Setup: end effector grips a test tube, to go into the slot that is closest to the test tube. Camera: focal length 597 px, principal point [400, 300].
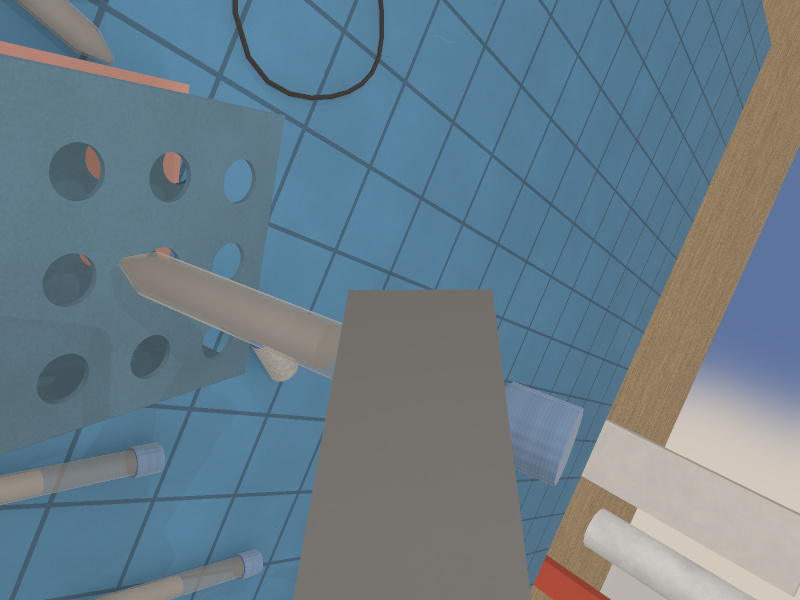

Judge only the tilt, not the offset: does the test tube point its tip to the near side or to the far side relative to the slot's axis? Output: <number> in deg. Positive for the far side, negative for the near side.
-1
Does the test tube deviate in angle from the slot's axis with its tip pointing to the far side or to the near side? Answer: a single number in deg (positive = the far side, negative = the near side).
-1
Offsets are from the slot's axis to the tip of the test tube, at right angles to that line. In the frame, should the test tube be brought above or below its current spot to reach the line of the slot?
Below
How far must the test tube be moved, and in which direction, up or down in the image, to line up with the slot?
8.4 mm down
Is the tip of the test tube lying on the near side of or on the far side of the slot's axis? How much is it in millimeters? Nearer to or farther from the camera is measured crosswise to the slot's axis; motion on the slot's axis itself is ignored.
far side, 0.9 mm
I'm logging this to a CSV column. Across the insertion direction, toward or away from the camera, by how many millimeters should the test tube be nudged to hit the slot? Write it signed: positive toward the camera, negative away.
0.9
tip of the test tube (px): [124, 262]
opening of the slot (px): [70, 280]
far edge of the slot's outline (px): [92, 289]
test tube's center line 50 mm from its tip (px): [302, 336]
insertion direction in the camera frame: [-0.85, -0.30, 0.43]
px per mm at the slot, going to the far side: 3.9
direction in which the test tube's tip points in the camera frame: [-0.86, -0.30, 0.41]
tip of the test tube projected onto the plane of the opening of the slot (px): [91, 249]
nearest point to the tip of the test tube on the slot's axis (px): [102, 295]
